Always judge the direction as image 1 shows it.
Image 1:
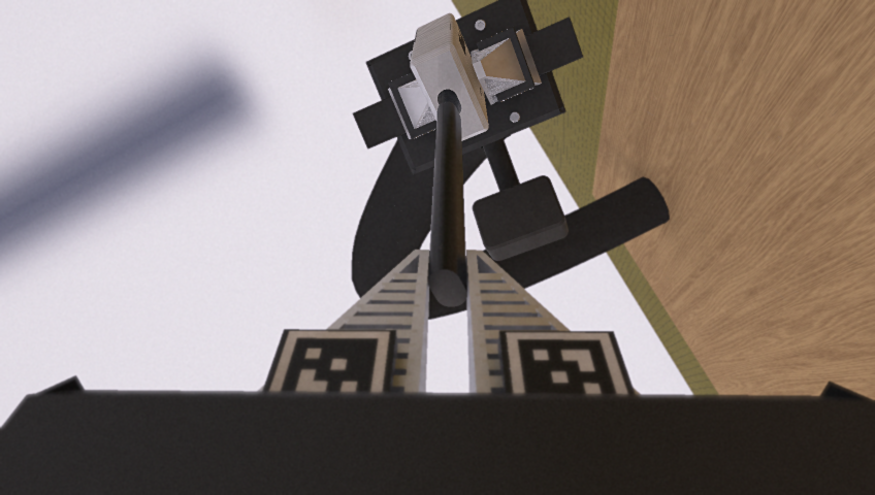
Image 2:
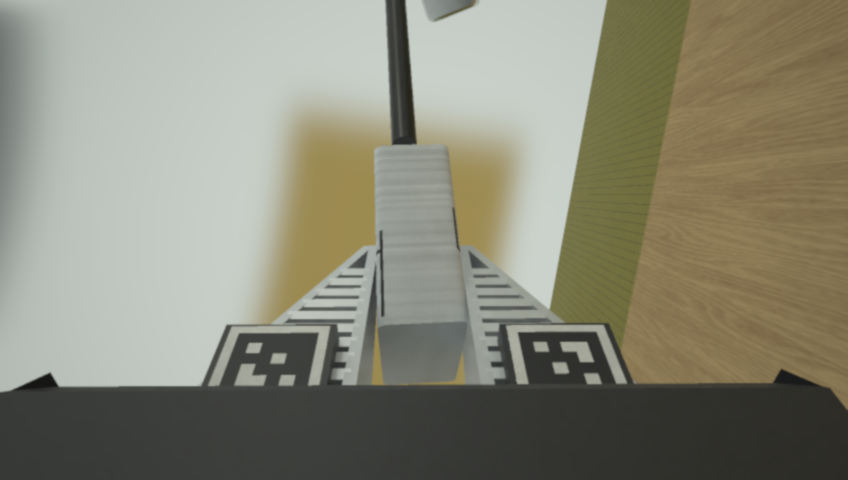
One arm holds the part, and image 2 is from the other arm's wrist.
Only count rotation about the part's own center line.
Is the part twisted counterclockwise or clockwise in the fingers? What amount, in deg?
counterclockwise, 24°
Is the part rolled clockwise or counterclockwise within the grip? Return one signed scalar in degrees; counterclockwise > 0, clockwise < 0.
+24
